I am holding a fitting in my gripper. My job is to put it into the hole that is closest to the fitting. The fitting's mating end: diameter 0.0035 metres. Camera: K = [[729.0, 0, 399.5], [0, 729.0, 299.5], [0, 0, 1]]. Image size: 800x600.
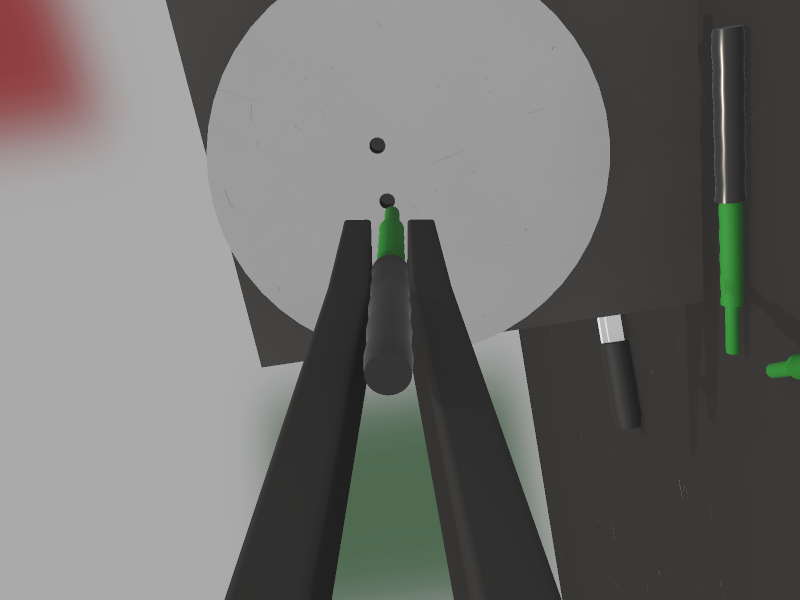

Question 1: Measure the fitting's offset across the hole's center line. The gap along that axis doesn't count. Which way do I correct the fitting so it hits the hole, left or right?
left
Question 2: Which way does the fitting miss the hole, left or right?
right
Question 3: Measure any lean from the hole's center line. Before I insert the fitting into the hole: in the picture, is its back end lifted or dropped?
Dropped
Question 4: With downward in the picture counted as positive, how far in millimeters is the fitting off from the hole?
-2 mm
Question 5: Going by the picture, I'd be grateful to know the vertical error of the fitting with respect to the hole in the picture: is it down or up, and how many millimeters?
Up, 2 mm
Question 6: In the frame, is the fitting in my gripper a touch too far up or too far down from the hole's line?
up
